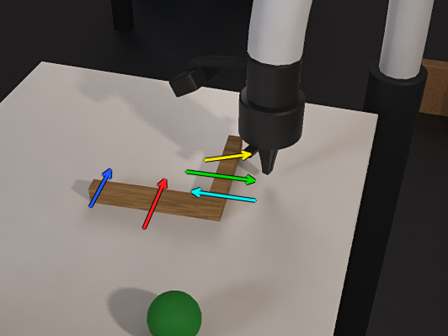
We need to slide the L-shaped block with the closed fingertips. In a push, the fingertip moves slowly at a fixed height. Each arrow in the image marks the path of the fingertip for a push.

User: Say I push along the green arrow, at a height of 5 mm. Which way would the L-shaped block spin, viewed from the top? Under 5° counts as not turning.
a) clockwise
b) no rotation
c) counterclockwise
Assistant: a
